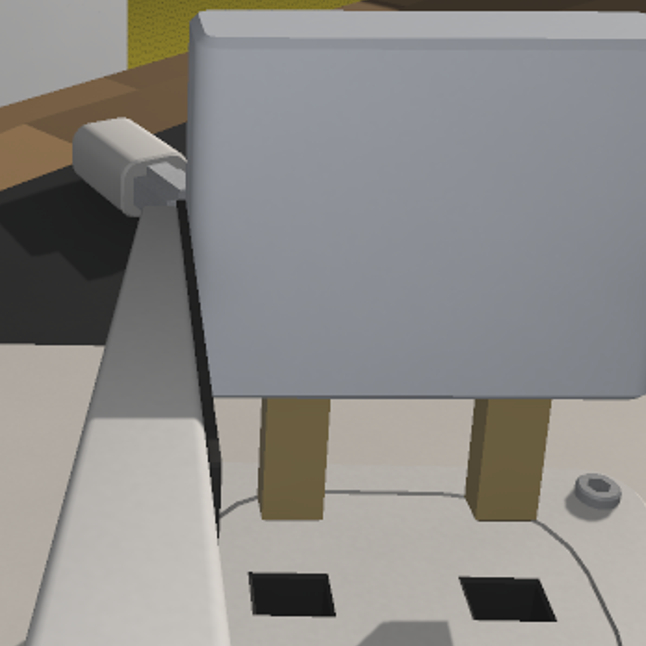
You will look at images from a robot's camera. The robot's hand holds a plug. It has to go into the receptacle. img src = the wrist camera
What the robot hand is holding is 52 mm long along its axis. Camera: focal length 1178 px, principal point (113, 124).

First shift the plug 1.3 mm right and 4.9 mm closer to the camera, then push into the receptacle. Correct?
No. Swing the plug's upper end 4 degrees closer to the camera, pivoting on its leading end. Then make that move, and push it straight in.
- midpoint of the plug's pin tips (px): (394, 512)
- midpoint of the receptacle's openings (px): (398, 596)
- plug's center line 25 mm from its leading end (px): (413, 294)
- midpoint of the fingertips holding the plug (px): (409, 232)
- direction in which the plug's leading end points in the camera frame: [0.00, 0.96, 0.30]
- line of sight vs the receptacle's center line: 48 degrees
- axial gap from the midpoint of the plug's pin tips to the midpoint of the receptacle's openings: 6.5 mm
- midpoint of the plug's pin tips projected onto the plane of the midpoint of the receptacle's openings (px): (389, 561)
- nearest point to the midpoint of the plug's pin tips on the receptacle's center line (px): (404, 545)
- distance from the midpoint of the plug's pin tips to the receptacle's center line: 5.1 mm
